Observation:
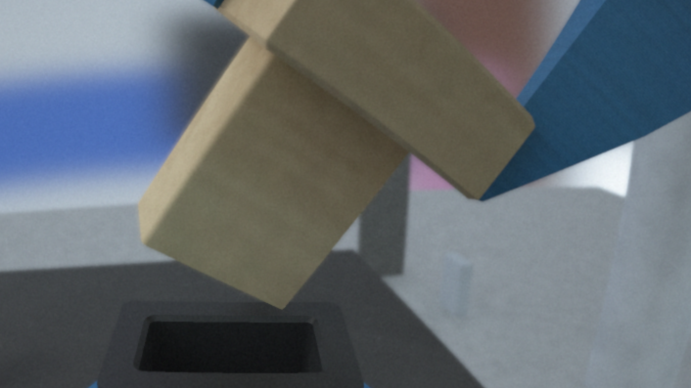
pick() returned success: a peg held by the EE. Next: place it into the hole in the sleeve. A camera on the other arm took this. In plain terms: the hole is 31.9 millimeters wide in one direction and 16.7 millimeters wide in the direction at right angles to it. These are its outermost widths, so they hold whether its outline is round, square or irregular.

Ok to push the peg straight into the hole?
Not yet. Swing the peg's back end 34° left, pivoting on its leading end. Roll it 13° clockwise, as seen from its back end. Shift the peg 3.7 mm right and 11.9 mm towards the camera. Then push it straight in.
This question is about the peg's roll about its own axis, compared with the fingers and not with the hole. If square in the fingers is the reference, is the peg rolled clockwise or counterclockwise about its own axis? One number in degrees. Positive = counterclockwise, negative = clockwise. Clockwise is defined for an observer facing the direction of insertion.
29
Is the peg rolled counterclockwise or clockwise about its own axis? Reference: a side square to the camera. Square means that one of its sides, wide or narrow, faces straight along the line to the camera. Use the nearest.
Counterclockwise
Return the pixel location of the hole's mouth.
(231, 342)
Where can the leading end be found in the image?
(210, 255)
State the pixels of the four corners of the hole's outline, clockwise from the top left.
(149, 317), (312, 318), (324, 369), (137, 367)
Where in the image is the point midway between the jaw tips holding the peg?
(336, 92)
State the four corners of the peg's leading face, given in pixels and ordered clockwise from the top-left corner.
(137, 201), (265, 265), (284, 310), (141, 243)
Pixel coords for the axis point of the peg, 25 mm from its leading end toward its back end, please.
(288, 150)
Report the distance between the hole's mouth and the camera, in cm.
10.3 cm
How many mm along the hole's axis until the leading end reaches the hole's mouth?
11.8 mm
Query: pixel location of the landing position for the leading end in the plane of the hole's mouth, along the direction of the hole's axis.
(211, 308)
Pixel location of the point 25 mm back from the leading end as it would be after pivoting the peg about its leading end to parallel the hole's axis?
(209, 126)
